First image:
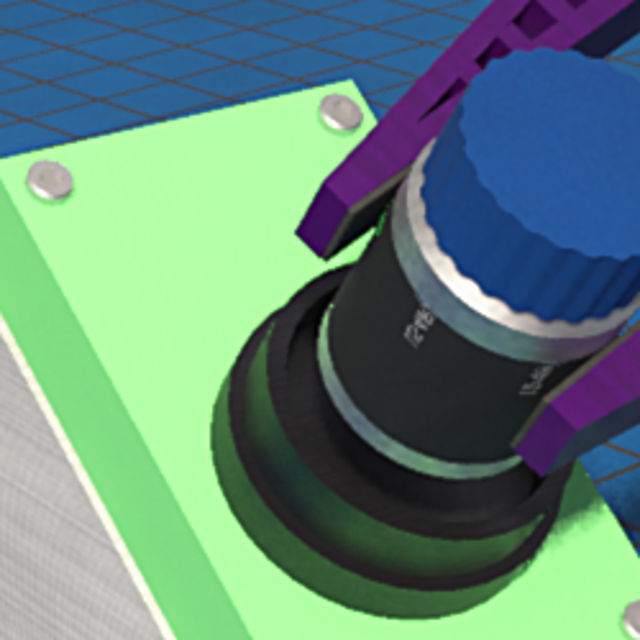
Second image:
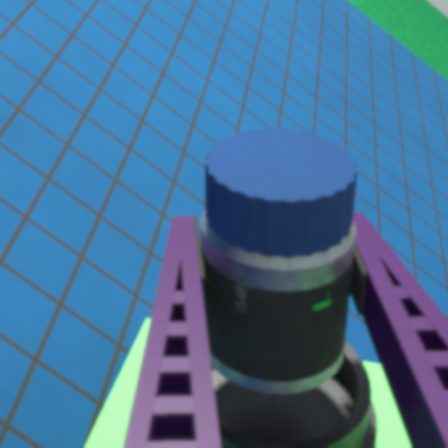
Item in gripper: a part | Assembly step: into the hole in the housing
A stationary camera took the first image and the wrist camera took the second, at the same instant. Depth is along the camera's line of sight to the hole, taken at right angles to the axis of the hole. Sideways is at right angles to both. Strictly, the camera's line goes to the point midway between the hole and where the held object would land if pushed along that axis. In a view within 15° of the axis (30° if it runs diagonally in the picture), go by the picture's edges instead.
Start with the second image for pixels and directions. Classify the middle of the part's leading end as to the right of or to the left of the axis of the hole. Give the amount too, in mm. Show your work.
Leading end at (270, 348), hole at (271, 375)
Gap along the axis ≈ 5.4 mm
Pushed straight in, it lands at (269, 367)
Its miss has a component of 2.1 px to the left
Scale that way ≈ 4.73 px/mm
Offset = 2.1 / 4.73 = 0.4 mm
Answer: 0.4 mm left
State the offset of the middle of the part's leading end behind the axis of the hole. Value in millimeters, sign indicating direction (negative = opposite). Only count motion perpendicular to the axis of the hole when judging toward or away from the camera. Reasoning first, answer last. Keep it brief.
The second image: leading end at (270, 348), hole at (271, 375)
The first image: leading end at (429, 381), hole at (424, 396)
Let g be the gap along the axis, d the offset away from the second image's camera, and s the offset to the right in the second image
s ≈ -0.4 mm
In the second image it looks 5.4 mm out along the axis: 0.73 g + 0.69 d = 5.4
In the first image it looks 1.8 mm out along the axis: 0.65 g - 0.69 d + 0.32 s = 1.8
Solving: g = 5.3 mm, d = 2.2 mm
Answer: 2.2
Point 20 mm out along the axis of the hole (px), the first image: (486, 303)
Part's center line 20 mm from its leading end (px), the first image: (492, 286)
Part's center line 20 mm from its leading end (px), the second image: (274, 271)
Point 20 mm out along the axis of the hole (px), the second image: (275, 300)
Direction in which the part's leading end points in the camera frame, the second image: [0.03, 0.91, 0.42]
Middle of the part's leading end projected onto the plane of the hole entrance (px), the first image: (413, 405)
